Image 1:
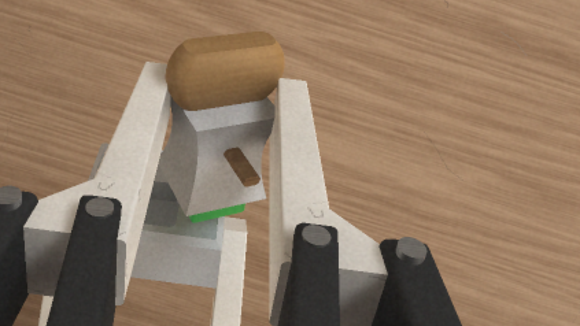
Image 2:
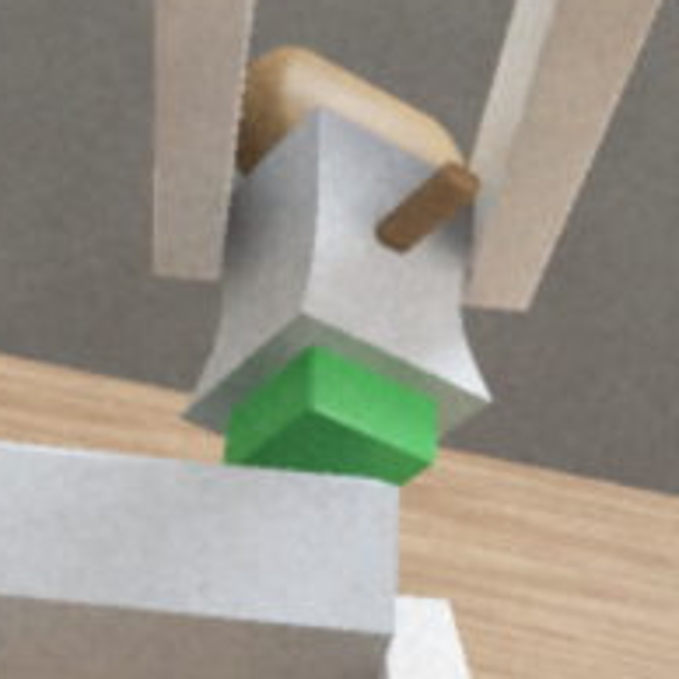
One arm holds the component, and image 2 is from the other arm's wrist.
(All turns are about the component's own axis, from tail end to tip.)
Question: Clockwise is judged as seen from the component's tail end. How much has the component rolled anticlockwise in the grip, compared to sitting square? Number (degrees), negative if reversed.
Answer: 28
